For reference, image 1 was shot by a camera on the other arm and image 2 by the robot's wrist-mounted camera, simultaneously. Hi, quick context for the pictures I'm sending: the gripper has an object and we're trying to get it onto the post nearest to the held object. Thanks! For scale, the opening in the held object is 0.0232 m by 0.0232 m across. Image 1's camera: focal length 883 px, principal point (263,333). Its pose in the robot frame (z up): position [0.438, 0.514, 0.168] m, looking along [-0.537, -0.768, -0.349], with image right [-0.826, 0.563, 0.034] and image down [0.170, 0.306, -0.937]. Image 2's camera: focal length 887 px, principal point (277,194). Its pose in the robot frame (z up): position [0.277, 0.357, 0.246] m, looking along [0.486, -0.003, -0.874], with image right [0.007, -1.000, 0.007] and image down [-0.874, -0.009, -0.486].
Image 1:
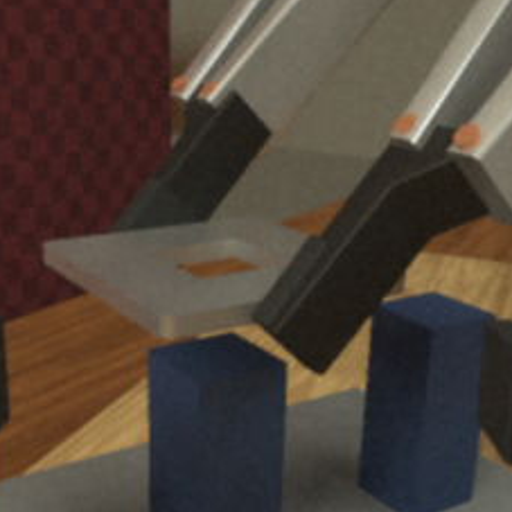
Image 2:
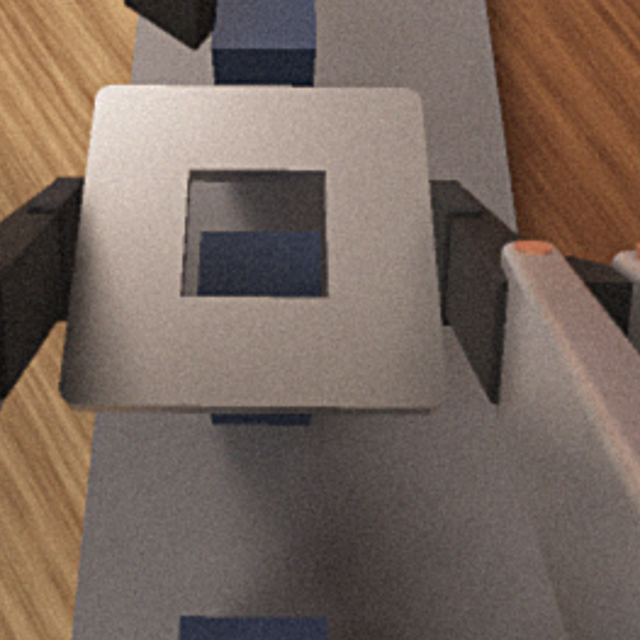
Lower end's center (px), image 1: (218,276)
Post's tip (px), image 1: (216,355)
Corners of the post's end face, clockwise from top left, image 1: (147,348), (232,331), (288,362), (198,383)
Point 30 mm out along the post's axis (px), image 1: (219,223)
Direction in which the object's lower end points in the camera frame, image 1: [-0.03, 0.94, 0.35]
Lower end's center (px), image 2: (256,242)
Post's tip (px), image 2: (259,286)
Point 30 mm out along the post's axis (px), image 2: (257,209)
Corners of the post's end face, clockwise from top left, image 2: (200,230), (319,231), (321,345), (194,344)
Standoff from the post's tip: 18 mm
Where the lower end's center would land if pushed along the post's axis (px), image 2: (257,286)
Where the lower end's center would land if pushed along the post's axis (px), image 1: (217,355)
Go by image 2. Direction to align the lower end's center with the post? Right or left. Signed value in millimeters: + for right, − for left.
0
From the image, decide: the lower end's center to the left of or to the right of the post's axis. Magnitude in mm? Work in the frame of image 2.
0 mm
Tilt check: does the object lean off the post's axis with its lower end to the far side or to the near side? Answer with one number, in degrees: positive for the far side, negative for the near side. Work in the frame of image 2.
0
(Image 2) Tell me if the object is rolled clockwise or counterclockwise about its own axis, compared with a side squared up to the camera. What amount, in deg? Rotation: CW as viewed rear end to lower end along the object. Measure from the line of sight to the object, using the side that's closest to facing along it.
Clockwise, 3°
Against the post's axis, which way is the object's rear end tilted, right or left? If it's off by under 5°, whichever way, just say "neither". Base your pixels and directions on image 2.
neither
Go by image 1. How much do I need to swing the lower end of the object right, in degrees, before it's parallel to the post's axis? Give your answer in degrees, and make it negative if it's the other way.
0
